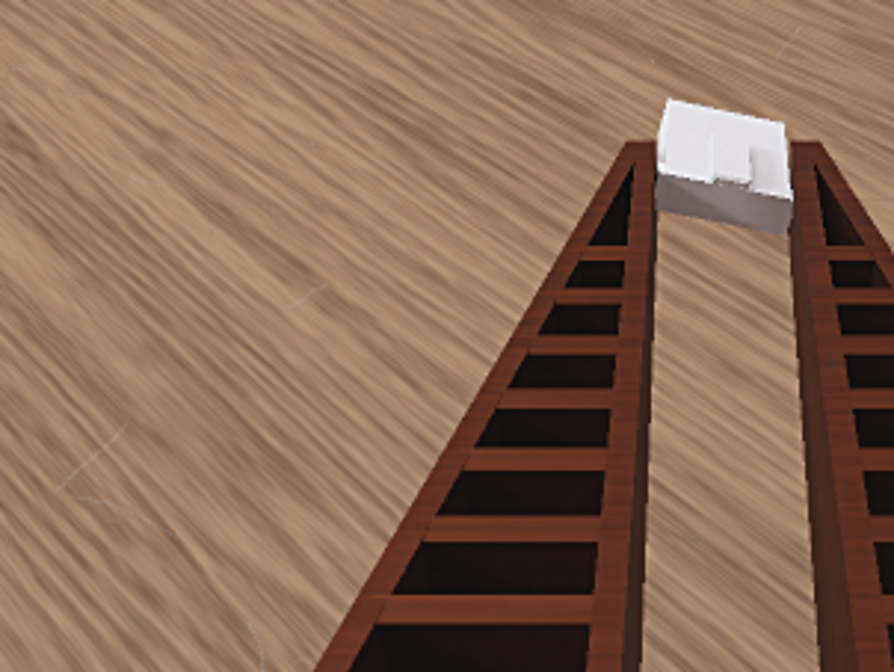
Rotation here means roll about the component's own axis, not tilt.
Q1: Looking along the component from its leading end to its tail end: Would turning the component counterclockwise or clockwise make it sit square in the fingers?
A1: Clockwise
